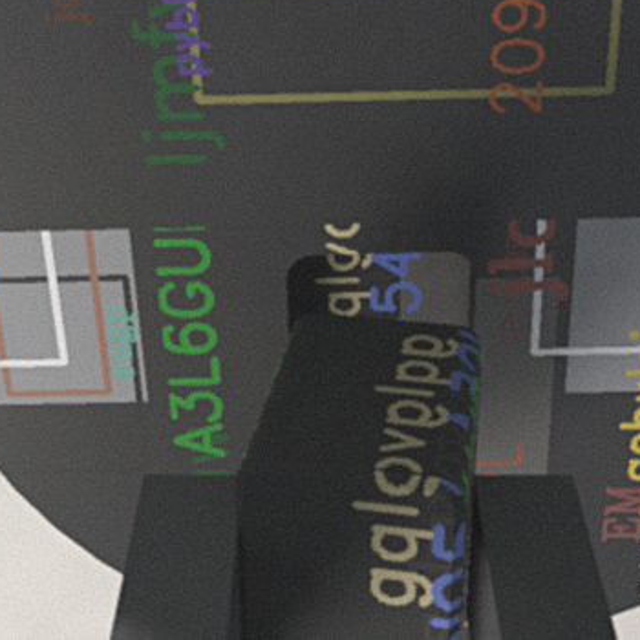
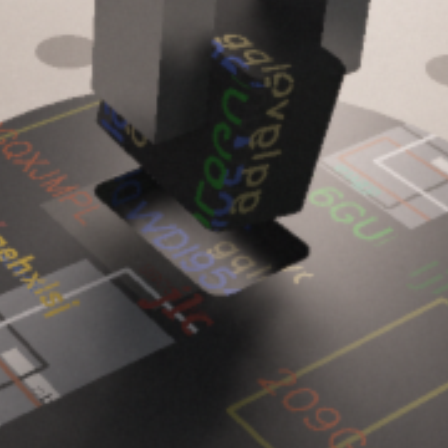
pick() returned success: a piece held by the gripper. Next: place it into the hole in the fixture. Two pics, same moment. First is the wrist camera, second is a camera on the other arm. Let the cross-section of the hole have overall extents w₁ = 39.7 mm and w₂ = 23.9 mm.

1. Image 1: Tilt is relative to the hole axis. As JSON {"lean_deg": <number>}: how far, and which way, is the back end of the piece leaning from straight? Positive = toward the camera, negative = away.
{"lean_deg": 5}
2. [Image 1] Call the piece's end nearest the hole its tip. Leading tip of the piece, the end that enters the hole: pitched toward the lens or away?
Away
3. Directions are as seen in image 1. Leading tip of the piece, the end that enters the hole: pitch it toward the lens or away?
Toward the lens
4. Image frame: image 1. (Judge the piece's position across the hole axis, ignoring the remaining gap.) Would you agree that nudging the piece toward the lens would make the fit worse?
No
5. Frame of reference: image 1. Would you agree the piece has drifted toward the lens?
No
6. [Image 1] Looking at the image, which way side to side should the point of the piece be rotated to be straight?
Left
